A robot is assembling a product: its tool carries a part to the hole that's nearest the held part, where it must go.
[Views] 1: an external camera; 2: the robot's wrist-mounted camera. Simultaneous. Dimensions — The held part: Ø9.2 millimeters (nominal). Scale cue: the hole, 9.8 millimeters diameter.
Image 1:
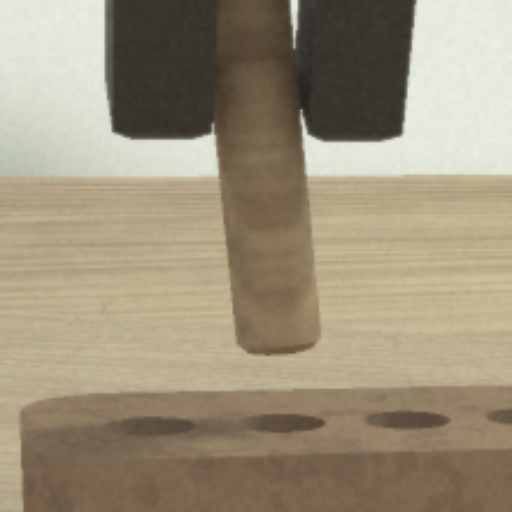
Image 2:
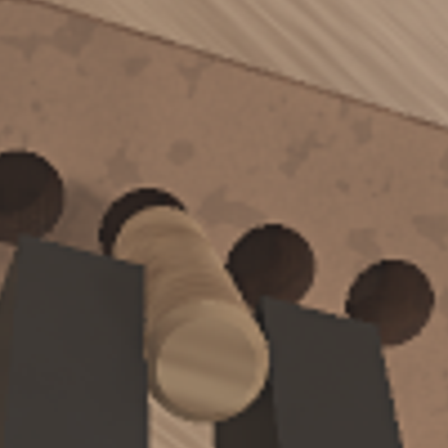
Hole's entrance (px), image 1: (280, 423)
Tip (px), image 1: (280, 348)
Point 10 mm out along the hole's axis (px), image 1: (279, 333)
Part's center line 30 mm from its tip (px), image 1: (252, 69)
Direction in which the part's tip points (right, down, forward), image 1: [0.04, 0.96, 0.27]
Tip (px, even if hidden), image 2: (160, 250)
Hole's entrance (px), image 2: (146, 234)
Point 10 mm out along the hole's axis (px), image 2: (162, 256)
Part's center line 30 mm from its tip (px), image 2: (192, 331)
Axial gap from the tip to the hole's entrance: 8.2 mm
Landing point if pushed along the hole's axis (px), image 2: (147, 232)
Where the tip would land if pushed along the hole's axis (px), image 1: (280, 422)
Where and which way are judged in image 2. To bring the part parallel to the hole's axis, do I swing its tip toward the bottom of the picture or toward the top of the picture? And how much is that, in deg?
Up, 1°
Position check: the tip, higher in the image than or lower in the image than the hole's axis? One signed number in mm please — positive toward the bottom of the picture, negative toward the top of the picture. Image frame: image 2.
-0.2
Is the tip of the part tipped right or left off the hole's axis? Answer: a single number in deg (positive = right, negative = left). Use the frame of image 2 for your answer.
5
